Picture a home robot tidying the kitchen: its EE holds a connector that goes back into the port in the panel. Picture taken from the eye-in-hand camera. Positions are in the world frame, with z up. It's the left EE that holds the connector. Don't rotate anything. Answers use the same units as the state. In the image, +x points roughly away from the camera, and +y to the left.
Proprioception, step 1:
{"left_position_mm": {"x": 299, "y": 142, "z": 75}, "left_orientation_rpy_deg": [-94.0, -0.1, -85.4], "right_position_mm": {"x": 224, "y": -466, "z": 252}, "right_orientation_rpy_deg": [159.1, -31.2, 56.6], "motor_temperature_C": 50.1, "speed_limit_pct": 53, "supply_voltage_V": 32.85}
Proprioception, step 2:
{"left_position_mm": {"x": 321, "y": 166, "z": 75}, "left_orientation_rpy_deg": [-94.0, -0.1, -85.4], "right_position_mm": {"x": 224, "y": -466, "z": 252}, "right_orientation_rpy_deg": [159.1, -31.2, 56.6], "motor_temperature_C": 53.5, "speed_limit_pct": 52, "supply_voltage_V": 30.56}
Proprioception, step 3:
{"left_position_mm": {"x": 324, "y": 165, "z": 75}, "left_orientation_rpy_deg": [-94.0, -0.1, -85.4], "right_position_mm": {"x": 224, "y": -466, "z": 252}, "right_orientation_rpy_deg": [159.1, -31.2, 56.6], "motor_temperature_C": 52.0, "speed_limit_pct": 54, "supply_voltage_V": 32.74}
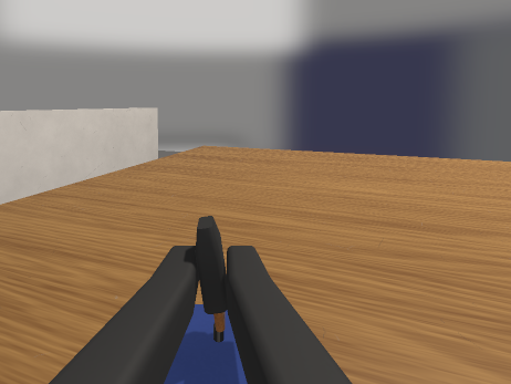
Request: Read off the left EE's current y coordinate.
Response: 165 mm

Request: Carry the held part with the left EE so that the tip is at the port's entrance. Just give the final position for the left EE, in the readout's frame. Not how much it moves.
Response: {"x": 327, "y": 166, "z": 70}
